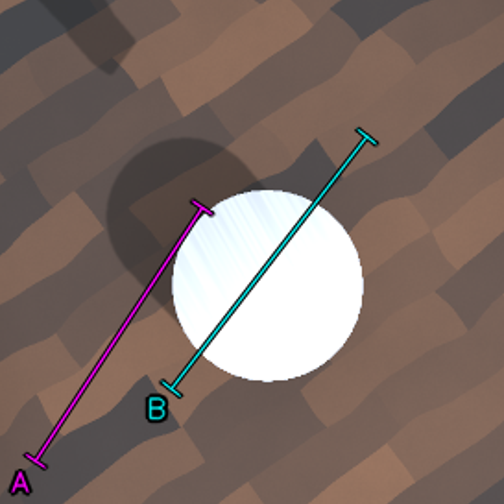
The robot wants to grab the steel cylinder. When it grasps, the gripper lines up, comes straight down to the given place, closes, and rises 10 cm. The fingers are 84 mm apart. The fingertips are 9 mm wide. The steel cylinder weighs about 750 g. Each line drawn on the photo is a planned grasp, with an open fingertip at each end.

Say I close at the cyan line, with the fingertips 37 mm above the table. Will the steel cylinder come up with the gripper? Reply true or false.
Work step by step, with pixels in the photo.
Open fingertips: (171, 388) and (366, 136)
Way in: clear.
The fingers overlap it by 23 mm from their tips.
Width at the pads: 45 mm
Once gripped, the pads press on it head-on.
Weight: about 750 g
Center of mass: (259, 289), 2 mm horizontally from the middle of where it's gripped
The pads can hold that.
Answer: true
